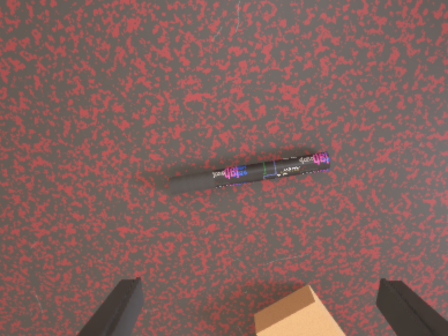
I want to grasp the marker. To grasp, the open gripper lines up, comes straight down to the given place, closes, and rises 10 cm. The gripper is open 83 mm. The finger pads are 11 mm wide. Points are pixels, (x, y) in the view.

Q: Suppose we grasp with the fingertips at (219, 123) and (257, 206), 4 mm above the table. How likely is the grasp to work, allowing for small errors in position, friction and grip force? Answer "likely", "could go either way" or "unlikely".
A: likely
